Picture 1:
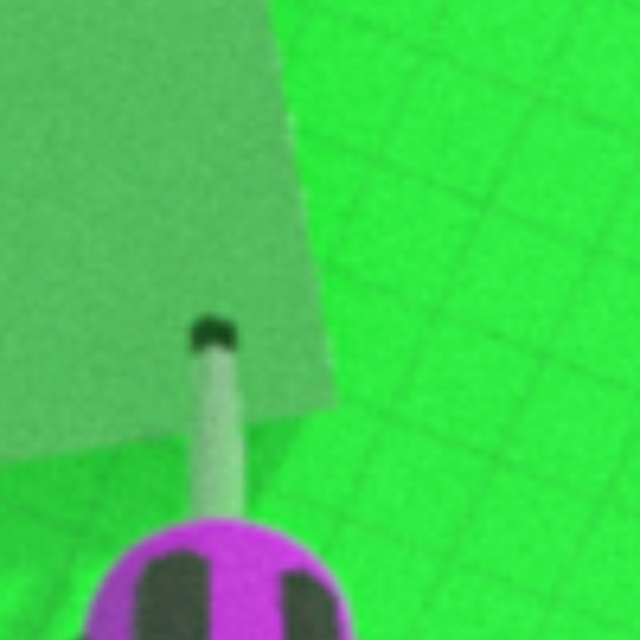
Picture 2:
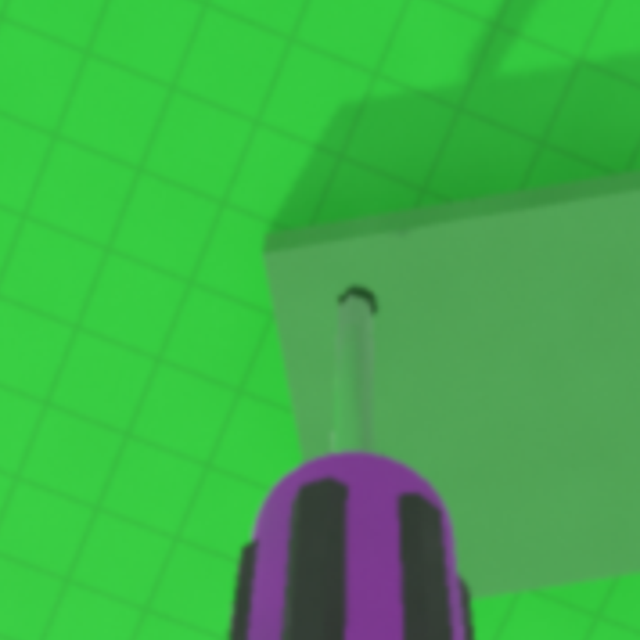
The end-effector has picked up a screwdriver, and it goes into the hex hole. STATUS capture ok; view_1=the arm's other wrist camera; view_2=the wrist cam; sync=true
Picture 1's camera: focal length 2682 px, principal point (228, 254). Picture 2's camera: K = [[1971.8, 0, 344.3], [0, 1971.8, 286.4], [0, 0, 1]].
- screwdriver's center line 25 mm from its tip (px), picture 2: (354, 389)
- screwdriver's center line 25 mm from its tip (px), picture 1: (215, 461)
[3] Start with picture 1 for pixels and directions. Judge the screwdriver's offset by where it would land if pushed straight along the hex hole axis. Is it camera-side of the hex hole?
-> No.
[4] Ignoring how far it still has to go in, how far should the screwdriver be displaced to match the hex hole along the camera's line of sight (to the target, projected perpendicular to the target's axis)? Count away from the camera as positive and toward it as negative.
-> -0.8 mm
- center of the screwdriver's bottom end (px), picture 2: (355, 311)
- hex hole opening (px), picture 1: (210, 340)
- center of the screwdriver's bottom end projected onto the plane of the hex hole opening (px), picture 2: (354, 298)
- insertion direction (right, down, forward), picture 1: [0.00, -0.28, 0.96]
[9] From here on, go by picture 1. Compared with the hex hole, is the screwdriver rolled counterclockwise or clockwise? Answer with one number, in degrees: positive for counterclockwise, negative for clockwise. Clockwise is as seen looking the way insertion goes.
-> 1.6
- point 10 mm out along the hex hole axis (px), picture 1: (210, 376)
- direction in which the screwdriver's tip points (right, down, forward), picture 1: [-0.01, -0.25, 0.97]
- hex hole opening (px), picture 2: (358, 304)
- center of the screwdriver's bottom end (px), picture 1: (215, 367)
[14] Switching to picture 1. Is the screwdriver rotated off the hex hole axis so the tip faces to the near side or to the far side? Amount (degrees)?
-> 1.7 degrees to the far side
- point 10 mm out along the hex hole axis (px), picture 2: (358, 330)
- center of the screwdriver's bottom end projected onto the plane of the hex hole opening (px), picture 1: (215, 349)
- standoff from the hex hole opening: 5.1 mm
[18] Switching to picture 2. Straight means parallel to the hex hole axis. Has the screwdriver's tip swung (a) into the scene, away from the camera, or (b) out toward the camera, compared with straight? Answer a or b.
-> b
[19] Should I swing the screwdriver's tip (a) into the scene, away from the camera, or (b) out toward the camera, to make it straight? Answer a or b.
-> a
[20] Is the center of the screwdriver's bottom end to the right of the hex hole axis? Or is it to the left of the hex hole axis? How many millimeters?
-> 0.4 mm left
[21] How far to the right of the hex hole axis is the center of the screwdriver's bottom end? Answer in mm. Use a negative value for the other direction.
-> -0.4
